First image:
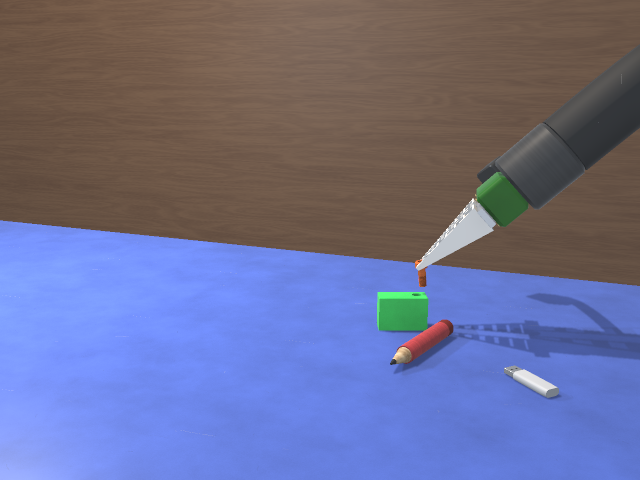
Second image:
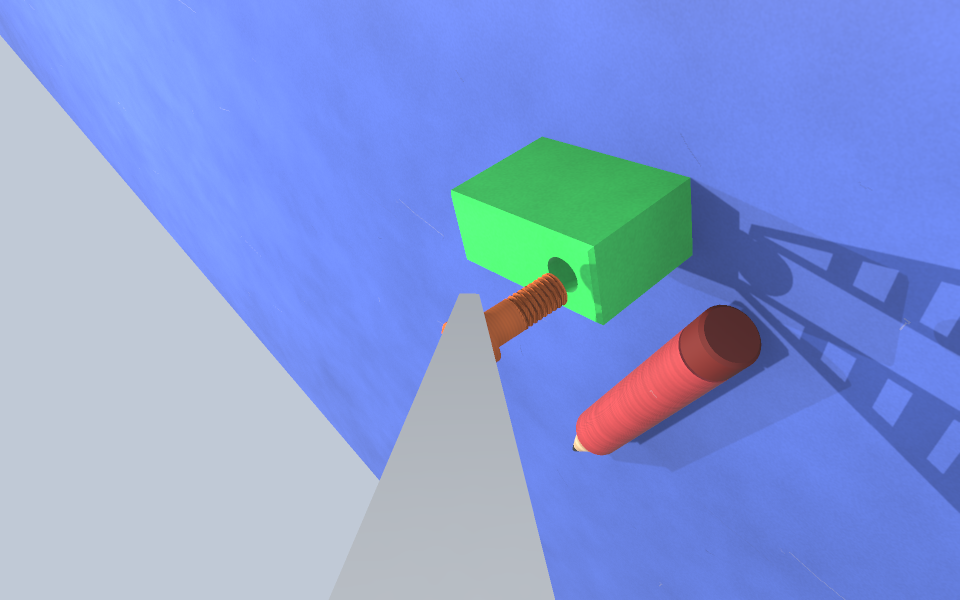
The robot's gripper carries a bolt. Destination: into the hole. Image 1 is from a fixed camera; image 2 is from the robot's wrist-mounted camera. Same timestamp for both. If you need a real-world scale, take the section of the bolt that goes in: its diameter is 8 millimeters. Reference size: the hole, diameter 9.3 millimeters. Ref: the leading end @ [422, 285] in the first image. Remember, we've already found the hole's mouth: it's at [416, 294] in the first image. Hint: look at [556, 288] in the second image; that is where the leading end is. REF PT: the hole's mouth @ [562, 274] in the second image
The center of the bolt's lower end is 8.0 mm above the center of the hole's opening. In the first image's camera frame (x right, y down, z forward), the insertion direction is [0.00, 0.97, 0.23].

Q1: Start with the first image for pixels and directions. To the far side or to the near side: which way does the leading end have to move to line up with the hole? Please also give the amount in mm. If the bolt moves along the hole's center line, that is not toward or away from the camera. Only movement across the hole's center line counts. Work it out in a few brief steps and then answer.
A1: The first image: leading end at [422, 285], hole at [416, 294]
The second image: leading end at [556, 288], hole at [562, 274]
Let g be the gap along the axis, d the offset away from the first image's camera, and s the offset to the right in the first image
s ≈ 5.8 mm
In the first image it looks 9.2 mm out along the axis: 0.95 g + 0.3 d = 9.2
In the second image it looks 2.7 mm out along the axis: 0.84 g - 0.43 d - 0.32 s = 2.7
Solving: g = 8.1 mm, d = 5.1 mm
Answer: Near side, 5.1 mm
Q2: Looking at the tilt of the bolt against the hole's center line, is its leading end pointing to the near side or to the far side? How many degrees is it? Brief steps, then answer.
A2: If it were straight, the bolt would be seen about 73° from end-on
It's seen about 70° from end-on
Its rear end leans 73 - 70 = 3° to the near side, so its leading end points to the far side
Answer: Far side, 3°
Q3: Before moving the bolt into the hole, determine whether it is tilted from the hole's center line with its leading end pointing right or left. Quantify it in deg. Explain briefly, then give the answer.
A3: Leading end at [422, 285]
20 mm back along its center line: [421, 267]
If it were straight, that would be at [423, 266]
The difference has a component of 2.2 px left
At about 1.01 px/mm, that's 2.2 / 1.01 = 2.2 mm
Its rear end leans asin(2.2 / 20) = 6° that way, so its leading end points right
Answer: Right, 6°
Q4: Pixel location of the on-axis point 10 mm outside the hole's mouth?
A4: [417, 285]
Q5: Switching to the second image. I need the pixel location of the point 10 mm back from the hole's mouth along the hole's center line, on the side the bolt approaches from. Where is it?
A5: [531, 297]
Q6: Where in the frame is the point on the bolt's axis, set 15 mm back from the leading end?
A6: [500, 323]
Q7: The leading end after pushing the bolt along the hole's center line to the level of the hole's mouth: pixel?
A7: [582, 269]
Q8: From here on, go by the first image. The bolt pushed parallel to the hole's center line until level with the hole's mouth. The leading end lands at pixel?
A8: [422, 293]
